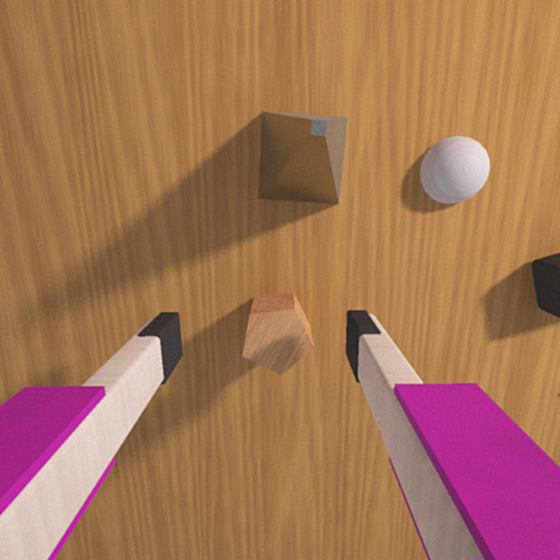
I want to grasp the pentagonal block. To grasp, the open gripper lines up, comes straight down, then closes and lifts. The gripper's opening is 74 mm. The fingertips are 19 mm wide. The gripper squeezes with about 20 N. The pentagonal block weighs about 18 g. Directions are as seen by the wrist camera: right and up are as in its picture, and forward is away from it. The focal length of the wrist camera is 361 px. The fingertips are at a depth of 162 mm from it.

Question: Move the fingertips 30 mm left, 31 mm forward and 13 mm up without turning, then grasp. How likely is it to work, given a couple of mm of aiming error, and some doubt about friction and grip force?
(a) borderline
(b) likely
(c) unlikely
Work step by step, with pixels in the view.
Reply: Open fingertips: [140, 301] and [278, 300]
Their height above the table: 19 mm
Way in: a finger hits the pentagonal block at [293, 327].
Answer: c
